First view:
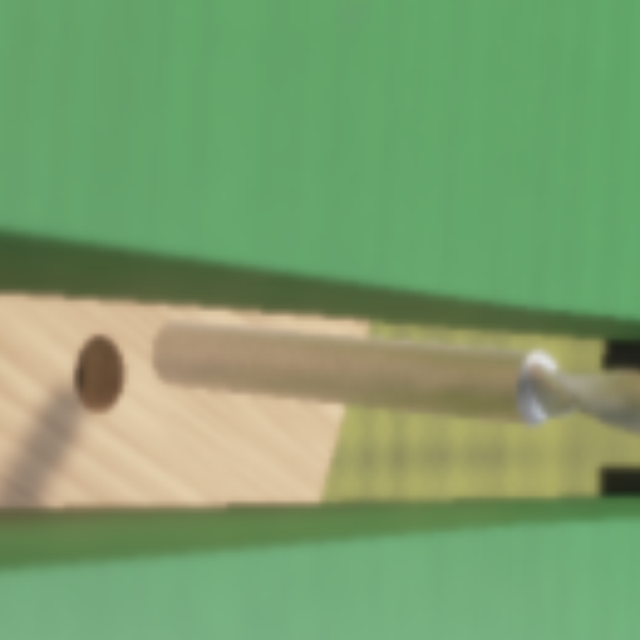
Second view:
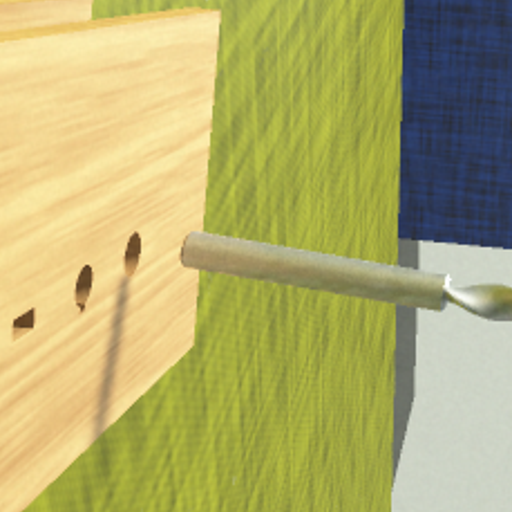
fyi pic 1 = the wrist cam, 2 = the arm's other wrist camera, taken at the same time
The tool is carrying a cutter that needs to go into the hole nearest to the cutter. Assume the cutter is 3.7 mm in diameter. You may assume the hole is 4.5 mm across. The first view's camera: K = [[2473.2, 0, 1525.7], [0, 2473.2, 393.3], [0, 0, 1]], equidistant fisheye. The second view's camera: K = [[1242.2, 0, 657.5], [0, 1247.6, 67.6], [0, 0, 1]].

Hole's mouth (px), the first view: [99, 374]
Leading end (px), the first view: [169, 352]
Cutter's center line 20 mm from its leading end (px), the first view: [443, 379]
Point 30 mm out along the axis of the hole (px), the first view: [527, 383]
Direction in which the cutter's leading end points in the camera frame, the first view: [-0.98, -0.08, 0.21]
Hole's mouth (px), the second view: [132, 254]
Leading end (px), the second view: [185, 248]
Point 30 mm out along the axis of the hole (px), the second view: [432, 283]
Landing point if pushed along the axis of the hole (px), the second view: [131, 243]
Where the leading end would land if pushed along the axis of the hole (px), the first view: [101, 351]

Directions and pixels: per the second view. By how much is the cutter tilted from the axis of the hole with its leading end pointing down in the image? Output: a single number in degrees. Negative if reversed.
-4

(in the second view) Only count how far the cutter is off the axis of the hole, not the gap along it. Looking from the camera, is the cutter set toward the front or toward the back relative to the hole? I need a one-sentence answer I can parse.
It is set toward the front.

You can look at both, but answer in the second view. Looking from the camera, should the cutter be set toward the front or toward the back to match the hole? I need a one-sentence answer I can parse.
It should be set toward the back.

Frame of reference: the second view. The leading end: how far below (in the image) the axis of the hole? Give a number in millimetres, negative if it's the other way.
-1

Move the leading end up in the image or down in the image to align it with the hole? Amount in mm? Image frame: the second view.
1 mm down

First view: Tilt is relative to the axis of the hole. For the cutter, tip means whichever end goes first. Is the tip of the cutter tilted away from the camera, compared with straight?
Yes

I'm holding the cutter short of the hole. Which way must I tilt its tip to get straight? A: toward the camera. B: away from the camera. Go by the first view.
A
